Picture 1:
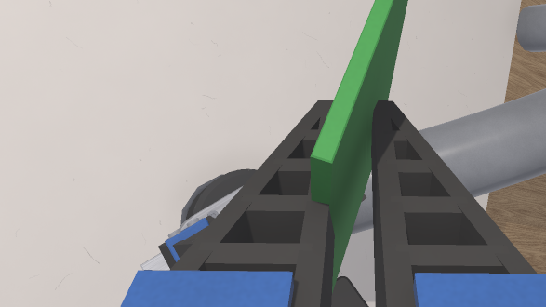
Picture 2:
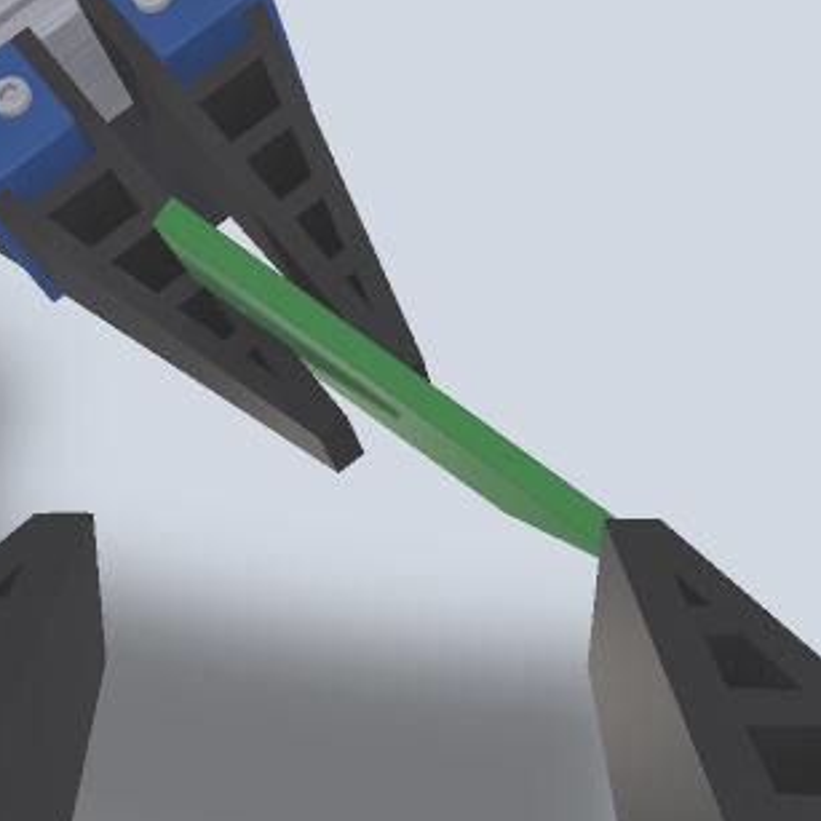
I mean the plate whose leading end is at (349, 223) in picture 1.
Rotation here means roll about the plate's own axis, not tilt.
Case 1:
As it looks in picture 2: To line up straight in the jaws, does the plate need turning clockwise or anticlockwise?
clockwise

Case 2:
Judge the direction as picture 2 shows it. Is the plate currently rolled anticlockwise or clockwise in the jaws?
anticlockwise

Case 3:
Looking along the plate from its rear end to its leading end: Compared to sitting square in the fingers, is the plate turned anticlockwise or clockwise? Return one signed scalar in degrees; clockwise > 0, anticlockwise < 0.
17
